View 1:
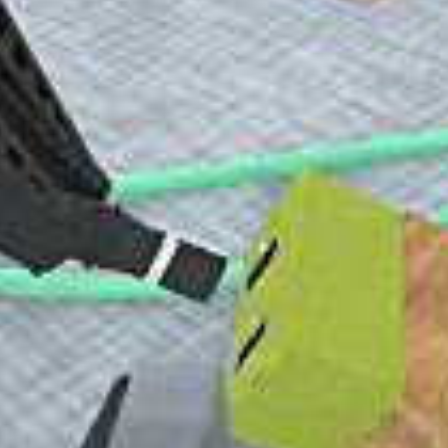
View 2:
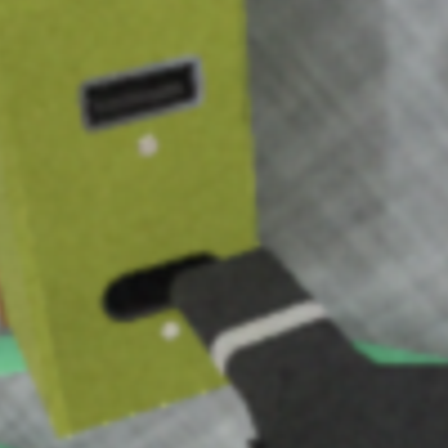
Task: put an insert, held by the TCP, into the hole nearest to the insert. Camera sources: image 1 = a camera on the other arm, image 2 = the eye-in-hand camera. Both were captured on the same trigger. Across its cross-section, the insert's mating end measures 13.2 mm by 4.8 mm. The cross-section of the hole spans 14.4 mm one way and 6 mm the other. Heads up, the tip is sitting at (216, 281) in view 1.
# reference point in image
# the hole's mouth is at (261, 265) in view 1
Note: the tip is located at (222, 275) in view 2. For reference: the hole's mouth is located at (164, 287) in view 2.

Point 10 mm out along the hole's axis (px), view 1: (221, 247)
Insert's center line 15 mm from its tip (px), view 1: (152, 256)
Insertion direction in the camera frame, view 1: [0.85, 0.40, 0.35]
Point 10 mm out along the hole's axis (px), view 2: (193, 336)
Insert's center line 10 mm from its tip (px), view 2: (261, 325)
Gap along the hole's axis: 8.1 mm
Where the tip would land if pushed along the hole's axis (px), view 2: (197, 237)
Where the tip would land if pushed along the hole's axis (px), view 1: (249, 295)
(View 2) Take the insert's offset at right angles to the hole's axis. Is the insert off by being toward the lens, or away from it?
Toward the lens, 3.7 mm.
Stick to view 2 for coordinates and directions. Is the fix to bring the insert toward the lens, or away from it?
Away from the lens, 3.7 mm.
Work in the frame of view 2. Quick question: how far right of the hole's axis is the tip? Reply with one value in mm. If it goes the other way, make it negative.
+6.4
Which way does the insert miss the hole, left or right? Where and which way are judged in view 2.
right
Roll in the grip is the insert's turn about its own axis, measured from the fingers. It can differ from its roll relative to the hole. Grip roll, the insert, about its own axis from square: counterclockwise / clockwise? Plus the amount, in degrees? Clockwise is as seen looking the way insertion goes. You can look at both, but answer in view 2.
2° counterclockwise
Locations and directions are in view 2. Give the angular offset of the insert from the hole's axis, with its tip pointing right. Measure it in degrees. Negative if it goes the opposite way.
-3
